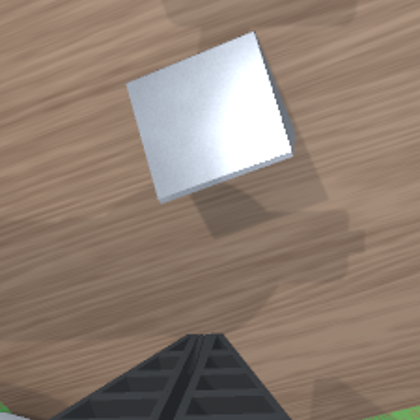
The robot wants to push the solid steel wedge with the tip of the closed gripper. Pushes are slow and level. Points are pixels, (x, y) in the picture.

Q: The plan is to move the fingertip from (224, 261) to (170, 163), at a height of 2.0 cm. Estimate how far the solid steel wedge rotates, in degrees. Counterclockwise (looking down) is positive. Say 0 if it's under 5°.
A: -27
